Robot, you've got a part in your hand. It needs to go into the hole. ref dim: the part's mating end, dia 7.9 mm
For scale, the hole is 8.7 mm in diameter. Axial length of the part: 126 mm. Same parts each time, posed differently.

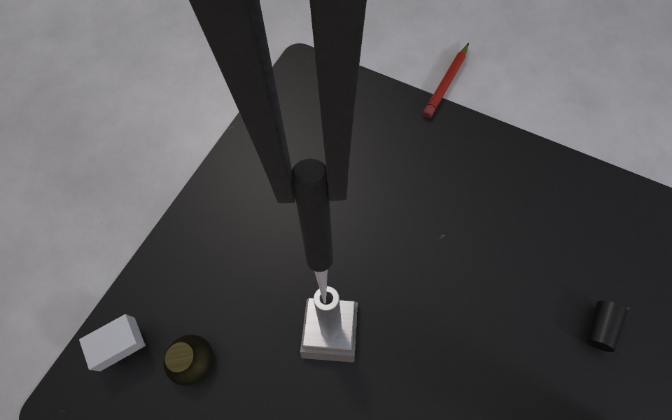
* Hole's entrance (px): (326, 298)
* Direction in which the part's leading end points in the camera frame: [0.02, 0.54, 0.84]

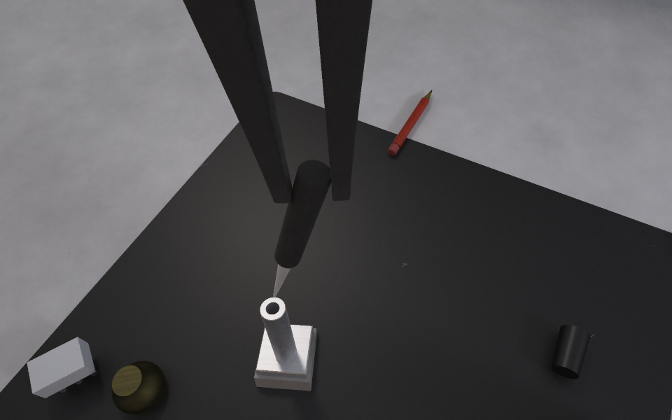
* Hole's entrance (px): (272, 308)
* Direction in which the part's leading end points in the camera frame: [-0.23, 0.51, 0.83]
